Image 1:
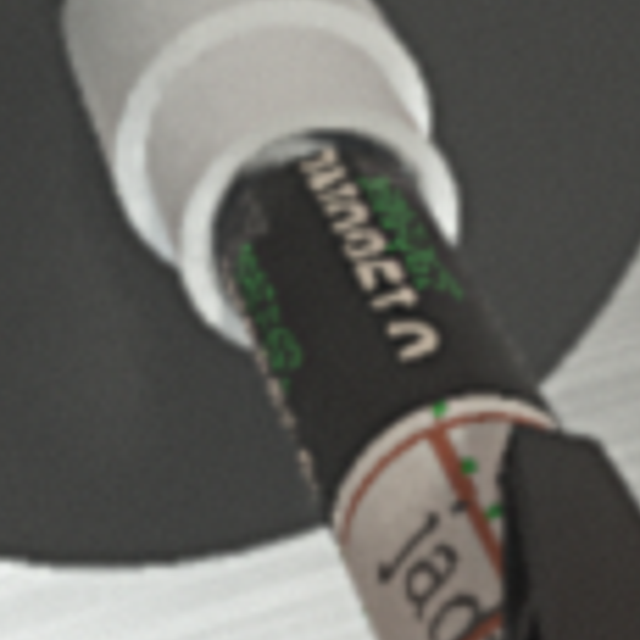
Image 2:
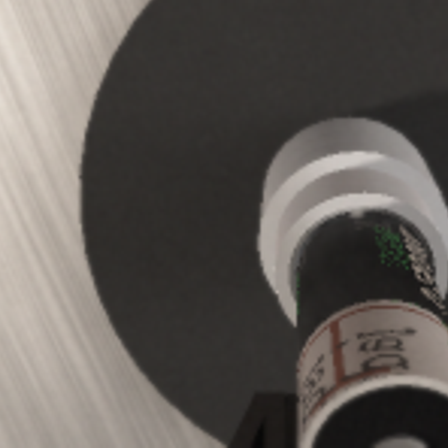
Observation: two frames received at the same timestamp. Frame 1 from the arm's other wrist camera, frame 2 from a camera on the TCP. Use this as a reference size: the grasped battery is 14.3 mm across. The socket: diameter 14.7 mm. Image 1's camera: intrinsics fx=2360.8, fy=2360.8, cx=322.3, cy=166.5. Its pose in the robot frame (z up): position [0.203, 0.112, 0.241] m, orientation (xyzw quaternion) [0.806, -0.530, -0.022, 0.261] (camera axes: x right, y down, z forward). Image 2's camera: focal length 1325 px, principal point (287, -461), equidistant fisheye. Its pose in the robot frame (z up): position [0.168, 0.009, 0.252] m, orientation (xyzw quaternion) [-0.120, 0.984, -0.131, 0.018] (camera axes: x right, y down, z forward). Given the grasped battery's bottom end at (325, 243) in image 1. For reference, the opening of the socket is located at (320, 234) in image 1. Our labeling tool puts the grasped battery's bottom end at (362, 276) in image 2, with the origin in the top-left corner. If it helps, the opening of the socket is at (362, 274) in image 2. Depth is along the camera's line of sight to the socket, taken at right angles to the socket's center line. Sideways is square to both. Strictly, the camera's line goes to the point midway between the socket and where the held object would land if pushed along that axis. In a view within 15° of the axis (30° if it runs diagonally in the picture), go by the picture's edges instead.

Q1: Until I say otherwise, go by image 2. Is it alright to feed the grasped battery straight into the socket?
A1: Yes. It's lined up and straight, so push it straight in.
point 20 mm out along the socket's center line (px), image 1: (401, 392)
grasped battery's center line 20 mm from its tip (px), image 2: (373, 335)
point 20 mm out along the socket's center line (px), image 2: (373, 331)
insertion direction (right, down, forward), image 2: [0.00, 0.26, 0.96]
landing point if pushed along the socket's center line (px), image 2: (362, 273)
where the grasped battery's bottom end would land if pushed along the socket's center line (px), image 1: (321, 234)
